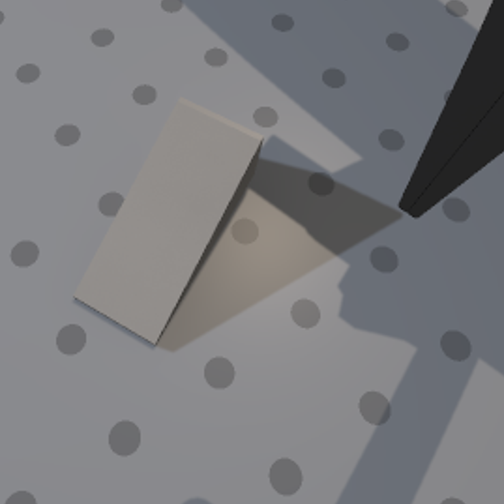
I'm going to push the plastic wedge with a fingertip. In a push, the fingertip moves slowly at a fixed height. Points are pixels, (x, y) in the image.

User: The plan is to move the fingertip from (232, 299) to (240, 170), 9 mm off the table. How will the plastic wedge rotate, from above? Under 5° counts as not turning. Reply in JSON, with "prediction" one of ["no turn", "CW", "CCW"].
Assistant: {"prediction": "CCW"}
